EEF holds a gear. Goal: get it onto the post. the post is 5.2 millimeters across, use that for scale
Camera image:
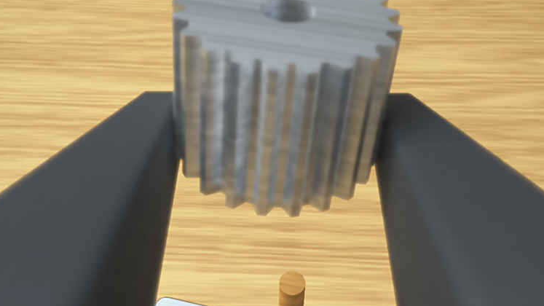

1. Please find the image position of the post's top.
(292, 282)

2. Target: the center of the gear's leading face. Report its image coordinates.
(275, 145)

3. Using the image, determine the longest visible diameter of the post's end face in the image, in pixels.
26

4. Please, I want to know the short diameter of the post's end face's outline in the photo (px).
24

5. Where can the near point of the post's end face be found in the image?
(292, 294)

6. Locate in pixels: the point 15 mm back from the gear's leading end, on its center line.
(283, 61)

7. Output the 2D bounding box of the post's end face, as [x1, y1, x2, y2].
[279, 271, 305, 294]

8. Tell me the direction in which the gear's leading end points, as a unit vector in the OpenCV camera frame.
[-0.08, 0.80, 0.59]

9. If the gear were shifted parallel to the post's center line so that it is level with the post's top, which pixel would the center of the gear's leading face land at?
(274, 281)

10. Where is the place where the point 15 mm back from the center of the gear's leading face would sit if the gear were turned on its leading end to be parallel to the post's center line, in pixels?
(275, 73)

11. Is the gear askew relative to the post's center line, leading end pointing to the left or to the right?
left

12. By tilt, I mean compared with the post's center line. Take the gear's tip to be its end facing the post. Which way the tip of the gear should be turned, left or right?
It should be turned to the right.

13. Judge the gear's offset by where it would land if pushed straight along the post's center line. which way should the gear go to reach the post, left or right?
right

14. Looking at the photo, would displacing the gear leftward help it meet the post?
No

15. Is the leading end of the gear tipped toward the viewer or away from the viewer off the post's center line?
toward

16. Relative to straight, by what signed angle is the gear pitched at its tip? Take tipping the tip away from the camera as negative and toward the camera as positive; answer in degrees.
+11°
